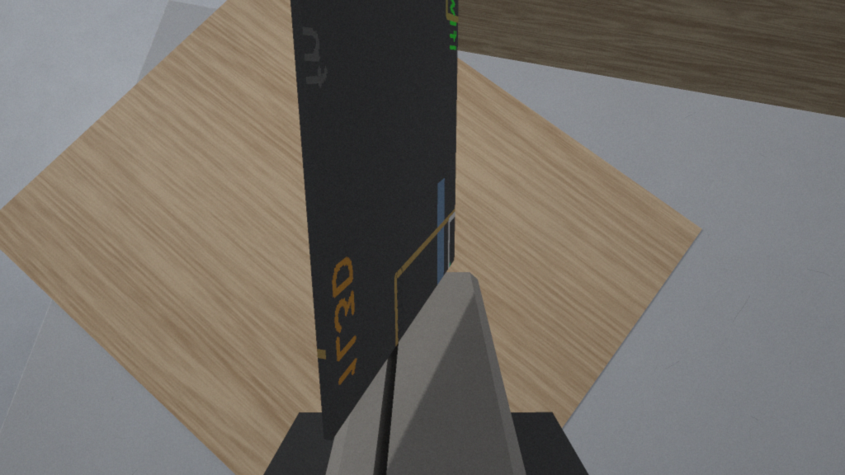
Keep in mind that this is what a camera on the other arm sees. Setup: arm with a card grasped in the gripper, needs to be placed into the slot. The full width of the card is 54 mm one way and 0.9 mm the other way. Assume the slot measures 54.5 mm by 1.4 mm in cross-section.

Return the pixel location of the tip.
x=409, y=322

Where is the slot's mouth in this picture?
x=391, y=362

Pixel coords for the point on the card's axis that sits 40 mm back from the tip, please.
x=405, y=35

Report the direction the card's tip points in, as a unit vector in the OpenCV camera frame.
[0.00, 0.95, 0.31]

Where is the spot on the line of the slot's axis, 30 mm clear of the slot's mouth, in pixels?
x=386, y=161

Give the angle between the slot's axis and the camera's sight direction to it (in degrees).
58°

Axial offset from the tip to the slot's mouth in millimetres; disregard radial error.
5.5 mm

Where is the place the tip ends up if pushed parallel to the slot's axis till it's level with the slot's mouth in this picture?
x=409, y=355

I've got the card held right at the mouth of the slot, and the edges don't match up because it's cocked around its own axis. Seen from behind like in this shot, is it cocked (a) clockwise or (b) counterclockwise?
a

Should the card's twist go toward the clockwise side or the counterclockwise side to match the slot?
counterclockwise

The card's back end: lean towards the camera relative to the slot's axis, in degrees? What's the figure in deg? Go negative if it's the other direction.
0

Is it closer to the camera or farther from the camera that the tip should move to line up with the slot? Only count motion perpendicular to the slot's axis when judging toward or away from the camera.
Closer

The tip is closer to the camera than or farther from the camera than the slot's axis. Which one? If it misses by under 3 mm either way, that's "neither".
neither

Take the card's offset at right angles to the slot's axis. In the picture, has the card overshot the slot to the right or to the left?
It has overshot to the right.

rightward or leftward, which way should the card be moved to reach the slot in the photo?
leftward
